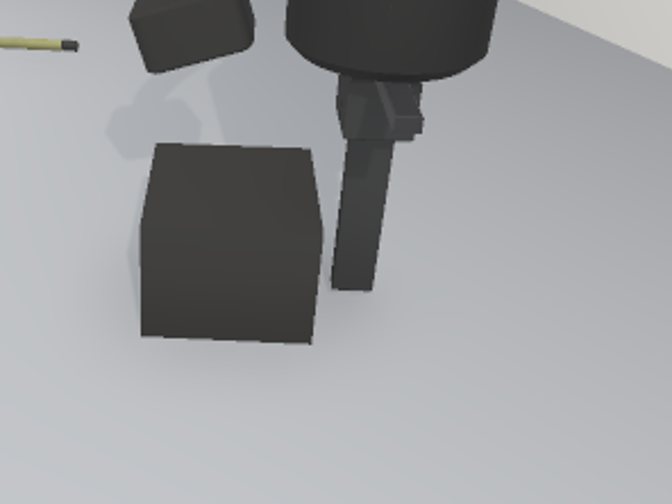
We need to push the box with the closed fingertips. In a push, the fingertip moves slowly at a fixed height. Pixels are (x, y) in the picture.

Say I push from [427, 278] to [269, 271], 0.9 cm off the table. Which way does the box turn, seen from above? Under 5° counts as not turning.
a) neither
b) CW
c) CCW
a
